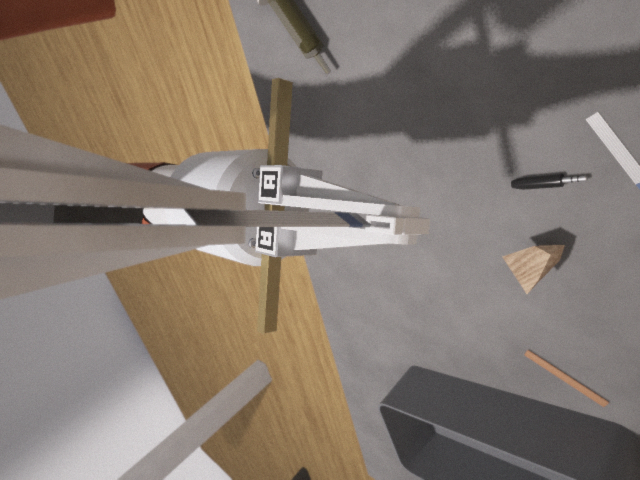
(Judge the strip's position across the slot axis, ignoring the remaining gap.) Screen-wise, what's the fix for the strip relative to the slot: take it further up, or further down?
Take it further down on the screen.
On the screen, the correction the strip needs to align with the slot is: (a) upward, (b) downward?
(b) downward
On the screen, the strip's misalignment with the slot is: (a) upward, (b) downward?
(a) upward
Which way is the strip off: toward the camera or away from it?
Toward the camera, 2.2 mm.
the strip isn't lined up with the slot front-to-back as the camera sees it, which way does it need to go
back, away from the camera
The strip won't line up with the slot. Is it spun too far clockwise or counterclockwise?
It's spun 25.5° too far clockwise.
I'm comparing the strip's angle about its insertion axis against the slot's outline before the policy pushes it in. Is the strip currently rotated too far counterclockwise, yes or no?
No.
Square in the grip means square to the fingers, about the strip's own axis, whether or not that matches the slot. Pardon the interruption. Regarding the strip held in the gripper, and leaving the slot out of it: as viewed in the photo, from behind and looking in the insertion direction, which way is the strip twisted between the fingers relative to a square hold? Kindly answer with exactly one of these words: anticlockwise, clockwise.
clockwise
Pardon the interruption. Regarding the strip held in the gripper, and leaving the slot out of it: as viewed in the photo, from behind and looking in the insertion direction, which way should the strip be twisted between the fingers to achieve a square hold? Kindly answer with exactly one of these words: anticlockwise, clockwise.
anticlockwise
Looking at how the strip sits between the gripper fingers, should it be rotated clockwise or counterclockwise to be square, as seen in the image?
Counterclockwise
